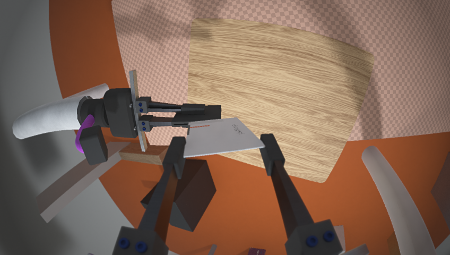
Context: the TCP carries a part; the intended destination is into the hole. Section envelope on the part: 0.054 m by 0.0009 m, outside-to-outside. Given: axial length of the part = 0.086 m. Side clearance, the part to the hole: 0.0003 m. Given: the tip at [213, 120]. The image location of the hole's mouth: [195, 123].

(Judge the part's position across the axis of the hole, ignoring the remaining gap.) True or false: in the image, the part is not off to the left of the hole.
True

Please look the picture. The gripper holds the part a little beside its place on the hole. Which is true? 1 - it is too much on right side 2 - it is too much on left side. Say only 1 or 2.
1

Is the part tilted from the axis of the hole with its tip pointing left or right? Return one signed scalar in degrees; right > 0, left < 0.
-5.5

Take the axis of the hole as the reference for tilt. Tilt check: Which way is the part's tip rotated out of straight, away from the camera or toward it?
The tip is rotated 14.5° away from the camera.

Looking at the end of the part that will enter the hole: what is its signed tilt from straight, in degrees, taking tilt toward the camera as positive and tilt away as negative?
-14.5°

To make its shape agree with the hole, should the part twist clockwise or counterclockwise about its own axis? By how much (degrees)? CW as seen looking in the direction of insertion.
1.3° clockwise

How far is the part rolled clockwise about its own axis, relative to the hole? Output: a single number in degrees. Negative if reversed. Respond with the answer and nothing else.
-1.3

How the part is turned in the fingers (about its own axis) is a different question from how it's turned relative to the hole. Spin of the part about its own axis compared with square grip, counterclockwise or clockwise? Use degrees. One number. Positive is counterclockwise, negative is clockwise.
2.1

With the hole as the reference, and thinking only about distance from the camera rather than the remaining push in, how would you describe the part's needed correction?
Further from the camera

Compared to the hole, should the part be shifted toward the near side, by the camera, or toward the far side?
Toward the far side, 13.8 mm.
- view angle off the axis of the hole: 29.2°
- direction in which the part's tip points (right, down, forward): [-0.16, -0.28, 0.95]
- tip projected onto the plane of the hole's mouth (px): [213, 116]
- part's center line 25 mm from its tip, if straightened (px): [211, 131]
